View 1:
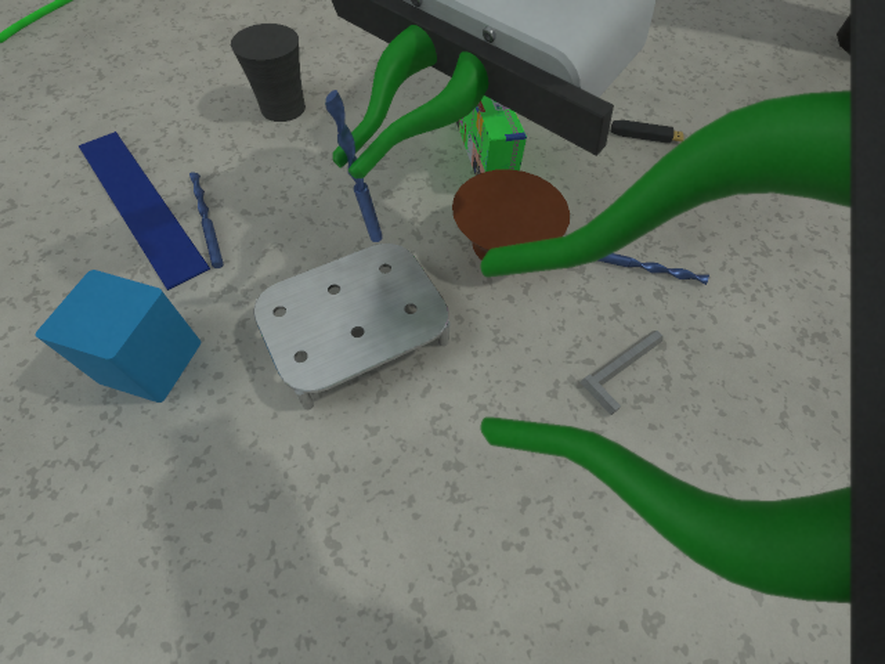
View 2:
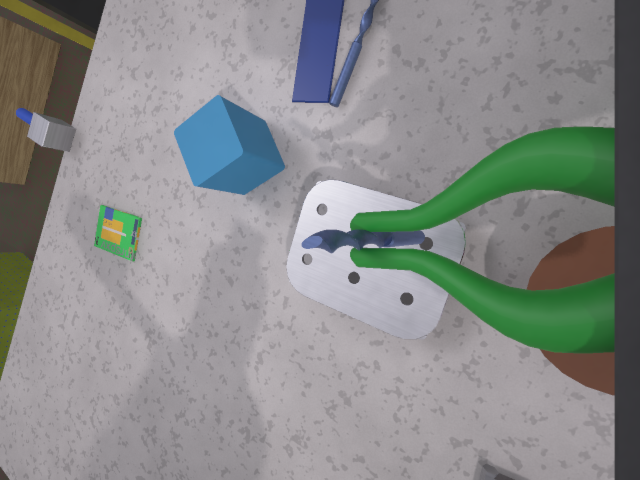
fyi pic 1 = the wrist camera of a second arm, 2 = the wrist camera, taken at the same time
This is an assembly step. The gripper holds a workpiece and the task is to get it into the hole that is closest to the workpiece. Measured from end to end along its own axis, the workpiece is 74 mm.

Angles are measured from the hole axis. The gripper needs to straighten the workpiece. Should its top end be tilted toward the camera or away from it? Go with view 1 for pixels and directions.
away

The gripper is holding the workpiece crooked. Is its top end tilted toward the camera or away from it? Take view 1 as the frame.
toward

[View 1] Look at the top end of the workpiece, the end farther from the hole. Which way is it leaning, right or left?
Left

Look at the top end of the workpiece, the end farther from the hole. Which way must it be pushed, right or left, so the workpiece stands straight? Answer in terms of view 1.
Right

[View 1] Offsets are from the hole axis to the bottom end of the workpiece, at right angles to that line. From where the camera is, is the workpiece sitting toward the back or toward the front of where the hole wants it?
back

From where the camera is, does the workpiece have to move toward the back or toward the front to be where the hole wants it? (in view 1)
front

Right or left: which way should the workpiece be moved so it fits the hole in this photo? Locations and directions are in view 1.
right

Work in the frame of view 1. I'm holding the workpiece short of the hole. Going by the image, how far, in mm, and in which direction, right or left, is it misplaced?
2.4 mm, left
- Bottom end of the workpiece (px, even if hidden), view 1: [376, 237]
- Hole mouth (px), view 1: [385, 268]
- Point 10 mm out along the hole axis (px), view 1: [383, 254]
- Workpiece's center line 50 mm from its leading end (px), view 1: [349, 153]
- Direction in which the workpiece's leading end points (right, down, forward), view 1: [0.07, 0.39, 0.92]
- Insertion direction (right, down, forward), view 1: [-0.03, 0.50, 0.86]
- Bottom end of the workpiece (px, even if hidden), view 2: [418, 236]
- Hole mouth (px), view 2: [426, 243]
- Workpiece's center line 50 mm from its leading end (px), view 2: [361, 239]
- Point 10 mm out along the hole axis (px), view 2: [423, 244]
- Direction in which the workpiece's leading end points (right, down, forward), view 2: [0.55, -0.02, 0.84]
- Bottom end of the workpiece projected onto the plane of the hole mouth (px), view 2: [424, 236]
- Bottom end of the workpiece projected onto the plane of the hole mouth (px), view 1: [380, 266]
